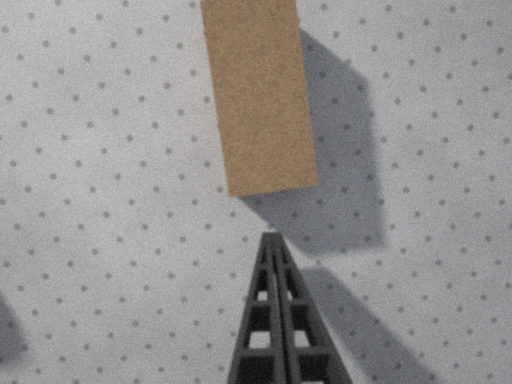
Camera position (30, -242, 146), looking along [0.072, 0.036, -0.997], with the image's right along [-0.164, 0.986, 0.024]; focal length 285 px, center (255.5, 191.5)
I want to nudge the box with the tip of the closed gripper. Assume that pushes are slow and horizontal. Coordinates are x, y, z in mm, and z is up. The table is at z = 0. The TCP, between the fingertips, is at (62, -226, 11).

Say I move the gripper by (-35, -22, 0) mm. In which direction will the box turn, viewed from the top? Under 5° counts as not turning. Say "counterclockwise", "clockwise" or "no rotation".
clockwise
